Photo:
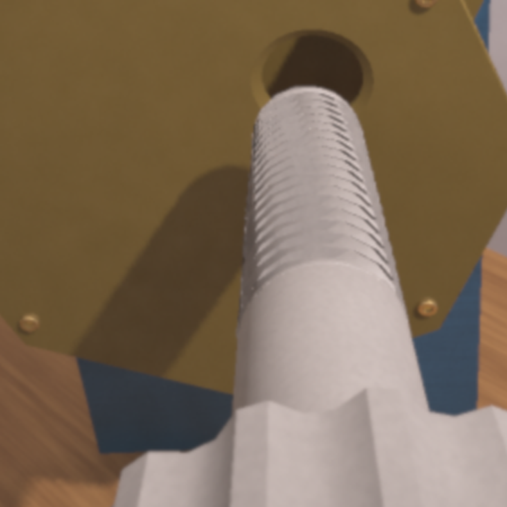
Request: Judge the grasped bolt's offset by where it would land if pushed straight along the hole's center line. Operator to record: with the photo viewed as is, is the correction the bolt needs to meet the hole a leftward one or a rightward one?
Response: Rightward
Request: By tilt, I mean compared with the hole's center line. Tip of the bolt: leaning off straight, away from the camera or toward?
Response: Away
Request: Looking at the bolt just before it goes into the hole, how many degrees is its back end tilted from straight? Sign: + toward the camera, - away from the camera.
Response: +15°
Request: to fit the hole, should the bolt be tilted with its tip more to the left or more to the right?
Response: right
